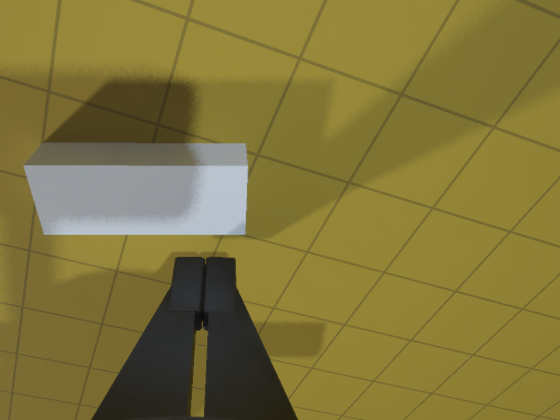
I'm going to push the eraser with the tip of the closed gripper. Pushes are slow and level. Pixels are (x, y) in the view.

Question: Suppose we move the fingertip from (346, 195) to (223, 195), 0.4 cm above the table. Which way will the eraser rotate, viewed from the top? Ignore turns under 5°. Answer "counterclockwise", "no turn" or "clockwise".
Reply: no turn
